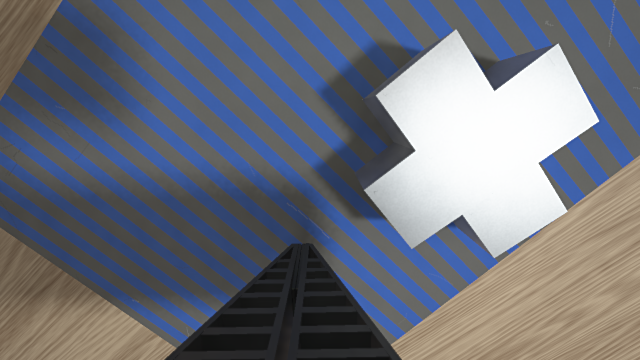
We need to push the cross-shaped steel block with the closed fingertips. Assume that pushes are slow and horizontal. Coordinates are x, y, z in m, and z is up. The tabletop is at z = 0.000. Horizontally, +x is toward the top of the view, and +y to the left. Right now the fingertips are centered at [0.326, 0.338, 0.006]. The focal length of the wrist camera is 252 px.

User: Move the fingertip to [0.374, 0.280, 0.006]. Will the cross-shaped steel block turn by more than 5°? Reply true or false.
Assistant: false

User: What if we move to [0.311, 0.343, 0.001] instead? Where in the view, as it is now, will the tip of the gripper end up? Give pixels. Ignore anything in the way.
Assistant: [293, 277]

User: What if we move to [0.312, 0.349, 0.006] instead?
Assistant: [280, 281]
